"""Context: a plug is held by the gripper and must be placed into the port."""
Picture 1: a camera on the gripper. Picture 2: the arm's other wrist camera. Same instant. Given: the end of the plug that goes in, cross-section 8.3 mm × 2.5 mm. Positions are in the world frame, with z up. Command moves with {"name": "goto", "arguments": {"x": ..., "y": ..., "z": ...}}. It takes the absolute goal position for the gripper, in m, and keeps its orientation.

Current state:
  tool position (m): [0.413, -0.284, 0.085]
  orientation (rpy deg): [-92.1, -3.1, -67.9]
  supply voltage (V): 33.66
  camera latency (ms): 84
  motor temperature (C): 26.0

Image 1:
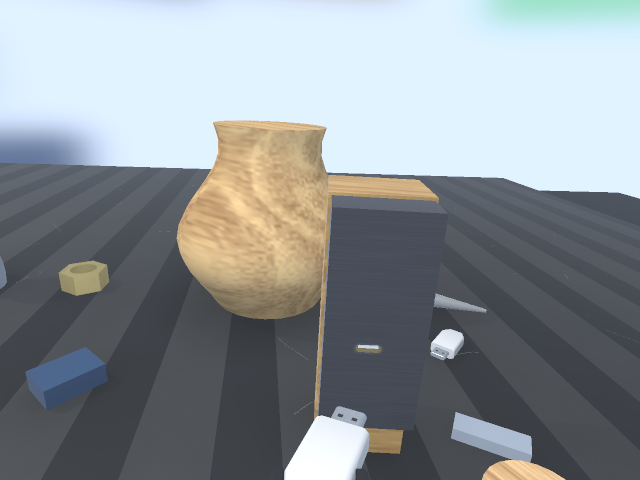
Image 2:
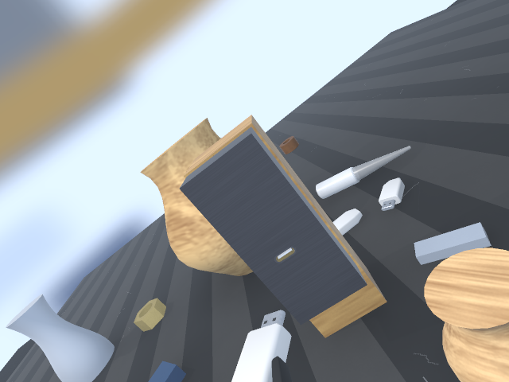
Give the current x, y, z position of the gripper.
[0.413, -0.284, 0.085]
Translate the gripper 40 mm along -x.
{"name": "goto", "arguments": {"x": 0.373, "y": -0.284, "z": 0.085}}
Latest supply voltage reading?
33.66 V
